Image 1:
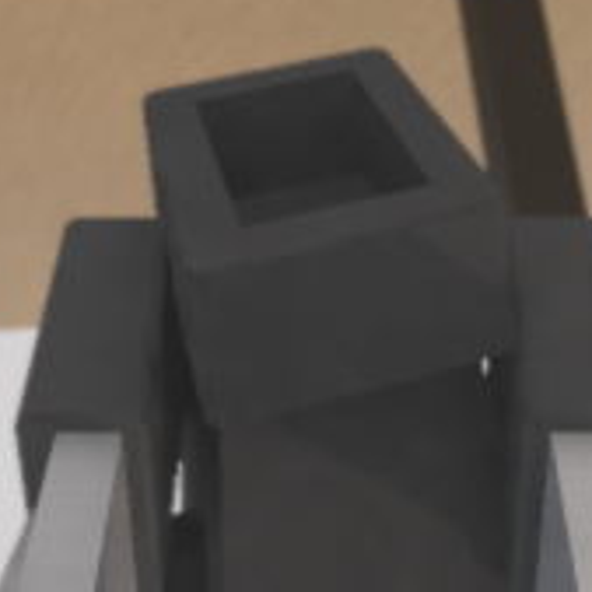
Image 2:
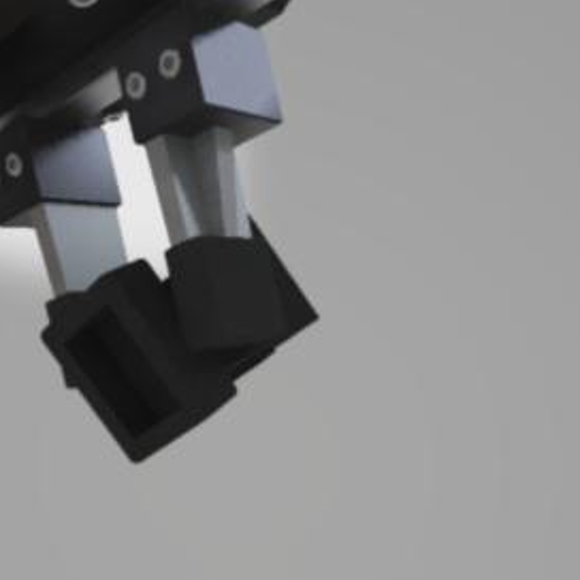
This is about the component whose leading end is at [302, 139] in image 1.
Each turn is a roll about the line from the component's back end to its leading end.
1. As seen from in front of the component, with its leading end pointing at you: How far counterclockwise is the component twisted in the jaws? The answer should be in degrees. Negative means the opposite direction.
15
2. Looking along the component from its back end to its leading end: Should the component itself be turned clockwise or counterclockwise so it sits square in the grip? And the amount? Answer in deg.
counterclockwise, 15°
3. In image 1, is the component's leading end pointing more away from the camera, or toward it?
toward
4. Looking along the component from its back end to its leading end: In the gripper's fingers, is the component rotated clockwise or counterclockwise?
clockwise
